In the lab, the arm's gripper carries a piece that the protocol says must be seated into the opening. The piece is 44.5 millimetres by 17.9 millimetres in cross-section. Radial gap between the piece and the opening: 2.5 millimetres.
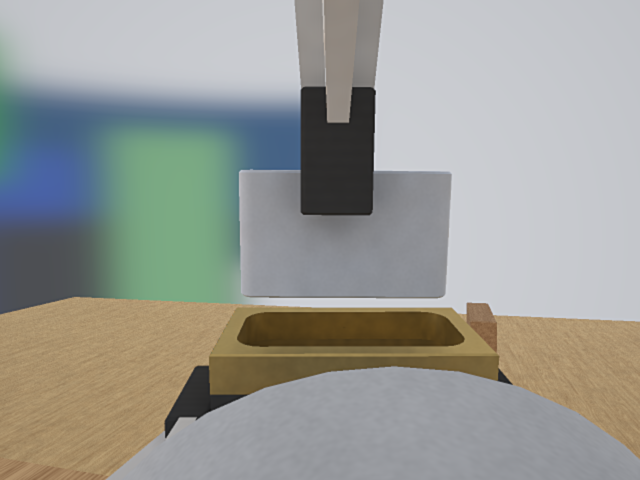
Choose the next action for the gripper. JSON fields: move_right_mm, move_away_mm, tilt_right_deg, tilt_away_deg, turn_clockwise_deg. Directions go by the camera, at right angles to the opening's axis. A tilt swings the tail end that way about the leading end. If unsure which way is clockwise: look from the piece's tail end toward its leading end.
{"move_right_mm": 1.7, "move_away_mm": -1.2, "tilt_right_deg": 0, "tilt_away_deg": 0, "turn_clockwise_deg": 0}
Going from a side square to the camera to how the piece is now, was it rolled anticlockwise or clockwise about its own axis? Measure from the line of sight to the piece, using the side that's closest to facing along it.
Anticlockwise
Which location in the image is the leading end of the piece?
[341, 287]
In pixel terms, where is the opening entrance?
[348, 327]
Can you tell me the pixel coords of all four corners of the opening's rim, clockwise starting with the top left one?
[248, 311], [441, 311], [472, 346], [232, 346]
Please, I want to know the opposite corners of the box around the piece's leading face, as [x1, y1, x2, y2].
[241, 278, 446, 298]
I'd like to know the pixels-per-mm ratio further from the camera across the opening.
1.5
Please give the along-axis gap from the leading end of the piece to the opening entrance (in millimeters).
9.1
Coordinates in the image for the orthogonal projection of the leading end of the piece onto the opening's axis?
[349, 289]
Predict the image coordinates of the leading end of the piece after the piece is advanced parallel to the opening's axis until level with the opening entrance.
[341, 325]
